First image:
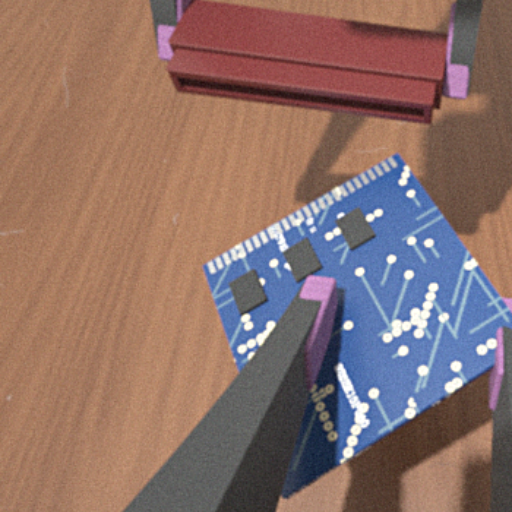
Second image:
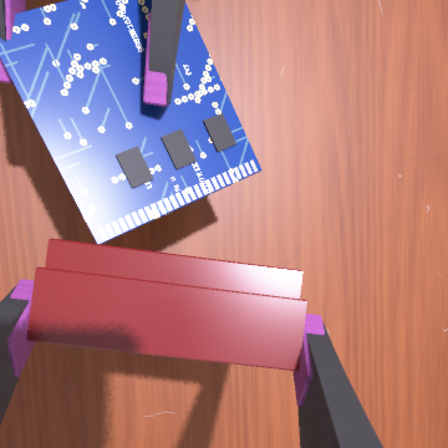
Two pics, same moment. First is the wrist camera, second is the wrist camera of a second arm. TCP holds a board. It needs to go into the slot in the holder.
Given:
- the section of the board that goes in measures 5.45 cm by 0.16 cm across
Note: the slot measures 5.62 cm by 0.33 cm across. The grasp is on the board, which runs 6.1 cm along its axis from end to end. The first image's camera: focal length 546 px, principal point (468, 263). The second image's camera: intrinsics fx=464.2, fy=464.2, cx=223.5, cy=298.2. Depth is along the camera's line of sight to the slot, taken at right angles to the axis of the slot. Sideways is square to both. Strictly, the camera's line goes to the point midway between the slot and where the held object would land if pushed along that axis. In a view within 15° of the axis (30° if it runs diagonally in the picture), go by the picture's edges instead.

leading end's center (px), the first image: (303, 209)
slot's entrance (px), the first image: (302, 98)
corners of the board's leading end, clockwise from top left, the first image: (204, 263), (394, 153), (396, 157), (208, 266)
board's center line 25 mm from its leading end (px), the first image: (341, 282)
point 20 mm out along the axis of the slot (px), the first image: (280, 164)
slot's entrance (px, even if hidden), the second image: (178, 255)
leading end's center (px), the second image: (185, 205)
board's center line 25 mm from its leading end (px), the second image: (145, 123)
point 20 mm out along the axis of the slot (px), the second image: (188, 174)
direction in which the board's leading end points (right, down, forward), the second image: [0.43, 0.89, 0.14]
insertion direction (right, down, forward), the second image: [-0.12, 0.99, -0.03]
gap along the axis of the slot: 16.7 mm
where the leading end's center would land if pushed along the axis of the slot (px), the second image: (177, 263)
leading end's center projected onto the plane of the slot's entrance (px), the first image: (318, 158)

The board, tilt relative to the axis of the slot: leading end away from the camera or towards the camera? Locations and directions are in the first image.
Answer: away

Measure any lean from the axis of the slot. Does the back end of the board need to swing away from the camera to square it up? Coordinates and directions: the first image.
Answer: Yes

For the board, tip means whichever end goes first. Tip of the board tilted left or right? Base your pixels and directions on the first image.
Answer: Left

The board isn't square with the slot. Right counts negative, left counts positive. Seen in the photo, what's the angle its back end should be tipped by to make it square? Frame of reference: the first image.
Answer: 28°

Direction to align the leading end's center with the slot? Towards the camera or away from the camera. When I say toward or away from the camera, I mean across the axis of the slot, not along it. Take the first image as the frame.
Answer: towards

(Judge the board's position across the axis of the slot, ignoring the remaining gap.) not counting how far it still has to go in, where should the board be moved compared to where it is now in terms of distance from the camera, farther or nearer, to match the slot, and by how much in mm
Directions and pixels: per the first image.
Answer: nearer, 18.9 mm

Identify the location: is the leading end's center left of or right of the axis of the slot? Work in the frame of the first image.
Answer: right

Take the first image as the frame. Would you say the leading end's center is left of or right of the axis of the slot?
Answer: right

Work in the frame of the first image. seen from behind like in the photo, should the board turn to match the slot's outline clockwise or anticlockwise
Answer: clockwise

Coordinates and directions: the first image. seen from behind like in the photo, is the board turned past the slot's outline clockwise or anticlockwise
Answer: anticlockwise

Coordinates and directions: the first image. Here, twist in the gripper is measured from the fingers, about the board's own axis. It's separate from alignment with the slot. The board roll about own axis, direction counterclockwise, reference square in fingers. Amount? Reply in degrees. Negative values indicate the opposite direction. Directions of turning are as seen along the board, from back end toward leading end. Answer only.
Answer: 20
